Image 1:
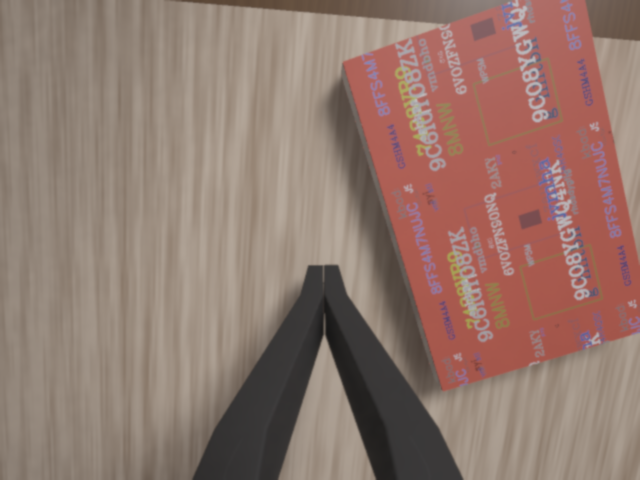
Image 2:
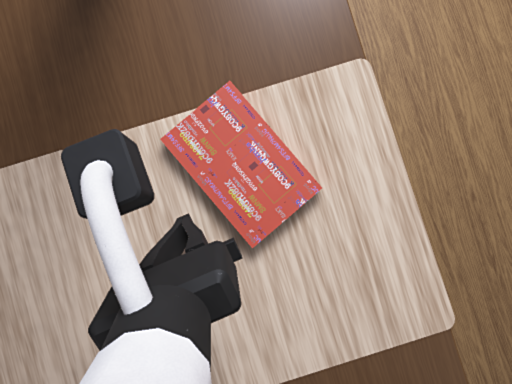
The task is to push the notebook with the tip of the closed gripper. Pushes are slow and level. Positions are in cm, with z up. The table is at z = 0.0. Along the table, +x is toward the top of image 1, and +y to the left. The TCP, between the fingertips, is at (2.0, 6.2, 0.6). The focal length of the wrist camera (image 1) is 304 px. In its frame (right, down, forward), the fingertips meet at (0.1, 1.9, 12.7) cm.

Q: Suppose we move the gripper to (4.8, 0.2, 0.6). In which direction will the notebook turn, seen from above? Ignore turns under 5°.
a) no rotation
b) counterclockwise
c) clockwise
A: a

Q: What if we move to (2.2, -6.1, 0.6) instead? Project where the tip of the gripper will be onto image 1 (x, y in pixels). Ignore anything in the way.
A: (620, 281)

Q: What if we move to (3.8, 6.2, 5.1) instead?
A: (324, 262)
